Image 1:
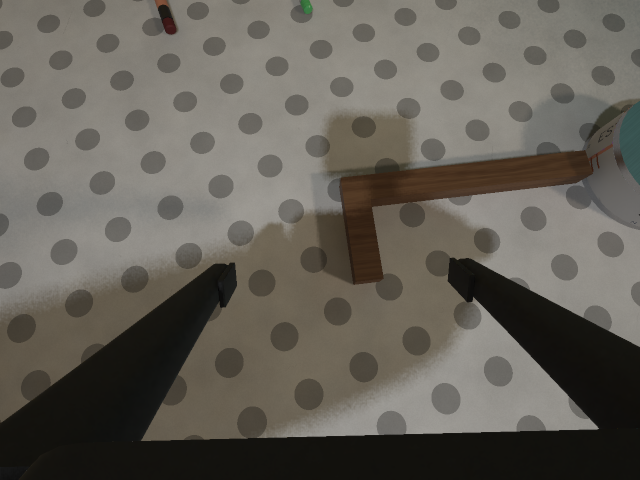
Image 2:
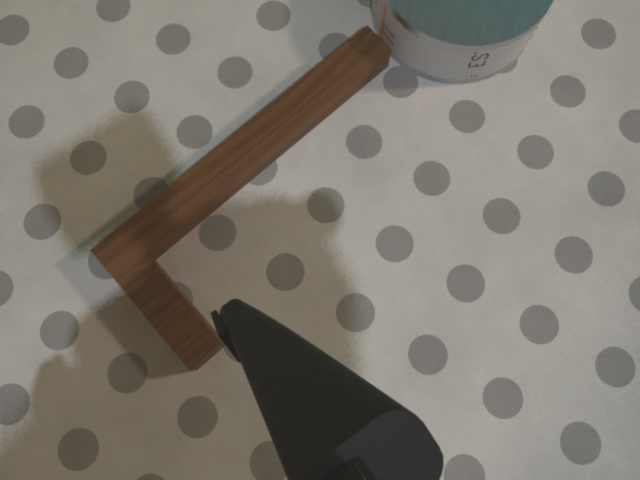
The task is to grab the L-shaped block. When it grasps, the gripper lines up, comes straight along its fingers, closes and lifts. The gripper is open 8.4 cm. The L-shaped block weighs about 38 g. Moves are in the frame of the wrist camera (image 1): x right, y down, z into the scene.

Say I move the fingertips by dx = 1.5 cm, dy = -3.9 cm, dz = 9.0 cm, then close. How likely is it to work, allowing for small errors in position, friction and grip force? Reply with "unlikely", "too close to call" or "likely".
too close to call

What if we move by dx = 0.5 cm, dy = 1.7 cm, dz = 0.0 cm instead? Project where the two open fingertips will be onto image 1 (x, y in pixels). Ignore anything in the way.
(248, 317) and (460, 313)

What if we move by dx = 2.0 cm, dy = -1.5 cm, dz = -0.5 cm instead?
(286, 235) and (506, 230)

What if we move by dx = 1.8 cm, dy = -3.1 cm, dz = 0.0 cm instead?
(282, 196) and (494, 192)

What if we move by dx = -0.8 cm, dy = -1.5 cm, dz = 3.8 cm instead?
(239, 237) and (406, 234)

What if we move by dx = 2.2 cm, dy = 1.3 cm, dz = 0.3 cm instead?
(293, 304) and (500, 300)

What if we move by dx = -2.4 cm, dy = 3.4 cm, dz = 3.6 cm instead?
(204, 336) and (373, 332)

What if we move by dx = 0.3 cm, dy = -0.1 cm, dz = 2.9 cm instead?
(257, 266) and (432, 262)

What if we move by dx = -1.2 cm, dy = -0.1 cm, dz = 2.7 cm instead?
(225, 267) and (402, 263)
